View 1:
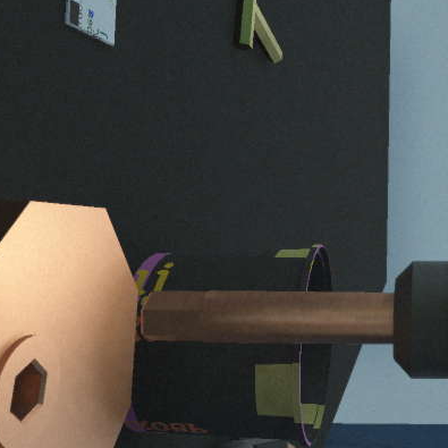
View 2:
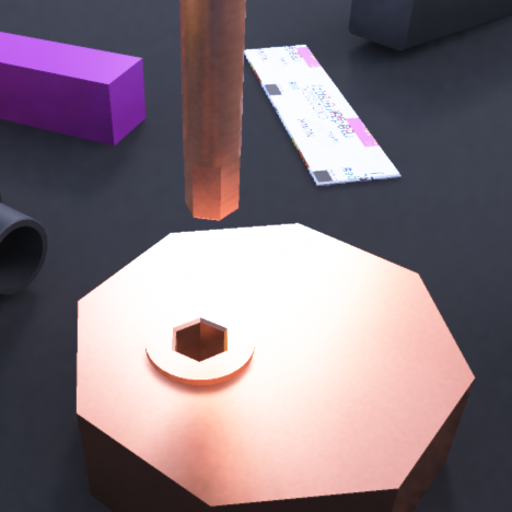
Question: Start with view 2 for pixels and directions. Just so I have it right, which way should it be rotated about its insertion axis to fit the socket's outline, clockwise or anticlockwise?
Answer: Clockwise
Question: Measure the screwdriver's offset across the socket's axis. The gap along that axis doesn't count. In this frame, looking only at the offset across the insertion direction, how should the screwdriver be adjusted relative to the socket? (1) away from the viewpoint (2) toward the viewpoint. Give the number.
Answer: 2
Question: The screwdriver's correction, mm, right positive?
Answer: -1.9 mm
